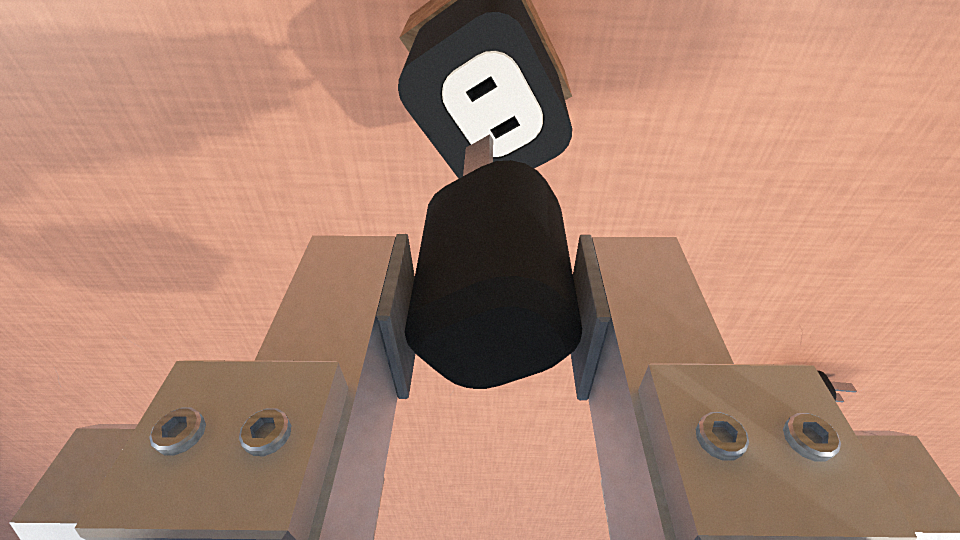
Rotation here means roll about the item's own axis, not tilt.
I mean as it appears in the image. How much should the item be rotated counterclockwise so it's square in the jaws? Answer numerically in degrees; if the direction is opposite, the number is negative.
-31
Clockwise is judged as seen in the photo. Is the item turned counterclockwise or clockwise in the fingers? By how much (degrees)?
Counterclockwise, 31°
